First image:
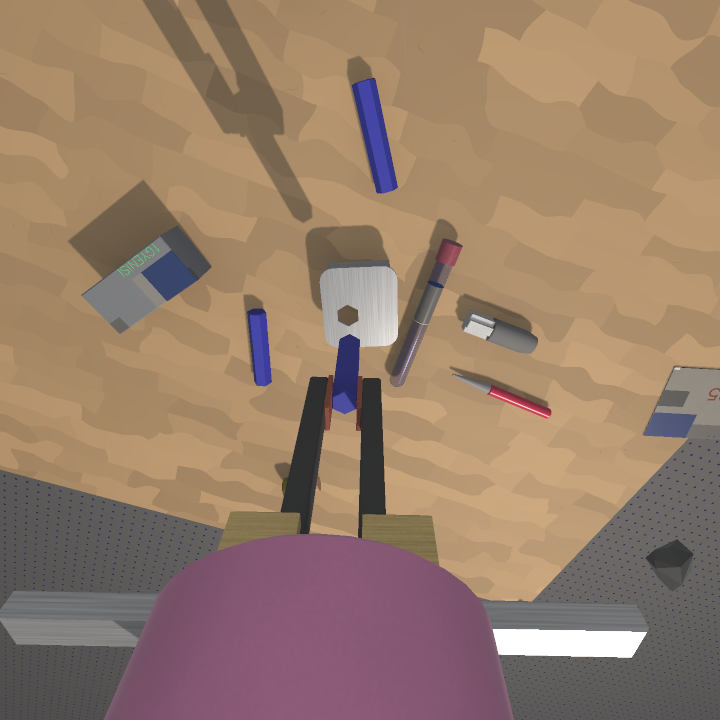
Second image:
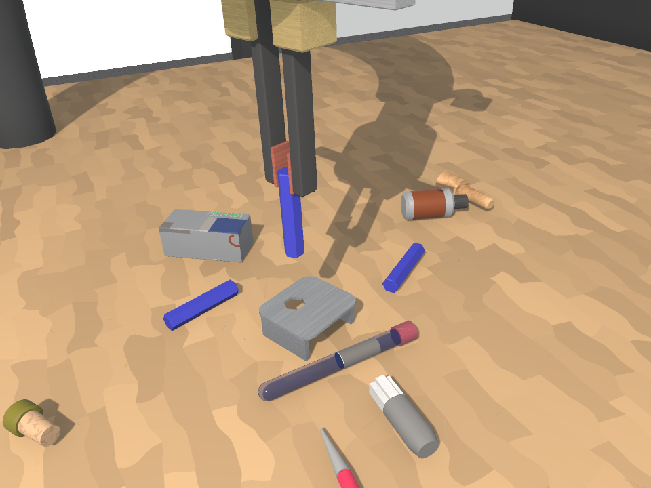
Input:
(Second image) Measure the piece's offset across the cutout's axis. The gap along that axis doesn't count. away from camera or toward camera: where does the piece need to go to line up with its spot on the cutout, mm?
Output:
away from camera, 1.5 mm
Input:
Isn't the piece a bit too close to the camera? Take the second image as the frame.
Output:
Yes
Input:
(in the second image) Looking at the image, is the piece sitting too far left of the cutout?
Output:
No
